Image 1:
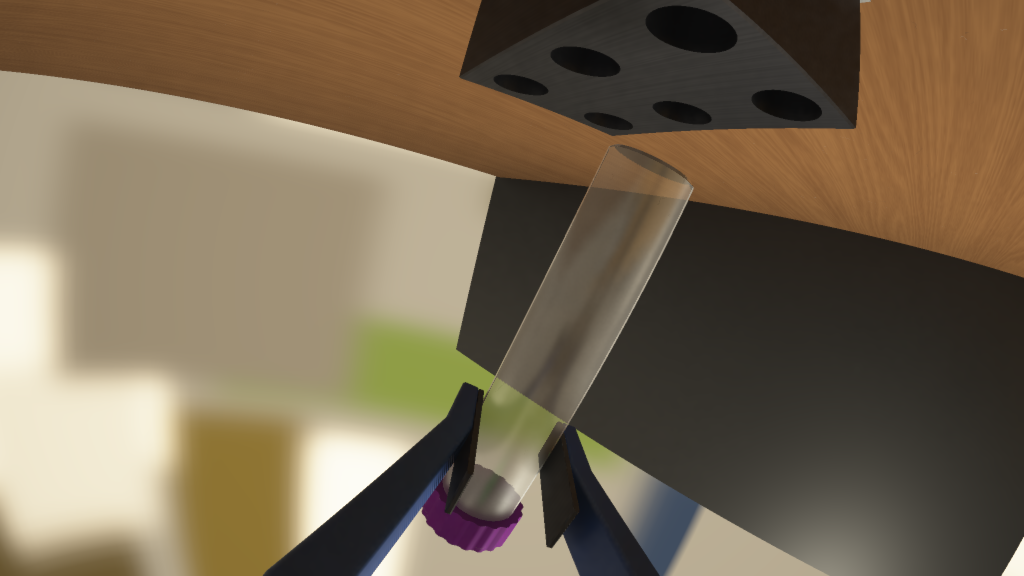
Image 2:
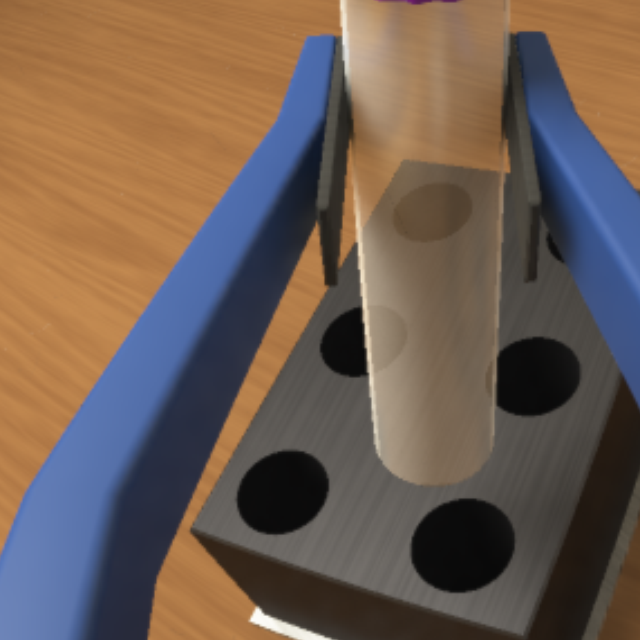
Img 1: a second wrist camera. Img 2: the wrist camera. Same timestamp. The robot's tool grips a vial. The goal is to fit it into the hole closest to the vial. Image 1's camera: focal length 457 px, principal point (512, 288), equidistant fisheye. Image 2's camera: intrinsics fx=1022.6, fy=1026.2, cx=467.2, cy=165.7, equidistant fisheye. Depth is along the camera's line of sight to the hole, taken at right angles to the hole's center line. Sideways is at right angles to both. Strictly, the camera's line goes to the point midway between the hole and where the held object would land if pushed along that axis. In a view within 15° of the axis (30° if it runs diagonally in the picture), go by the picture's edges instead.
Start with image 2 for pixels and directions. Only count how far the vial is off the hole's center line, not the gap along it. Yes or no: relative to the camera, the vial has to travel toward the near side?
Yes

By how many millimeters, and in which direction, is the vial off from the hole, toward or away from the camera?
3.8 mm away from the camera

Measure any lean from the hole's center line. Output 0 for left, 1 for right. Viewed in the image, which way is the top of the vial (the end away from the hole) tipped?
1

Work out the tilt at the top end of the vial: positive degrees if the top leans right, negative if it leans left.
+13°

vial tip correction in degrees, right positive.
13

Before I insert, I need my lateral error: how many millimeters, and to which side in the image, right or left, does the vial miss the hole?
3.3 mm, right

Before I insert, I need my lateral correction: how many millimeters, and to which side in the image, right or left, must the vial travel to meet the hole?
3.3 mm, left

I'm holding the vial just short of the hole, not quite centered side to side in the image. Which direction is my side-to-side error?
Rightward.
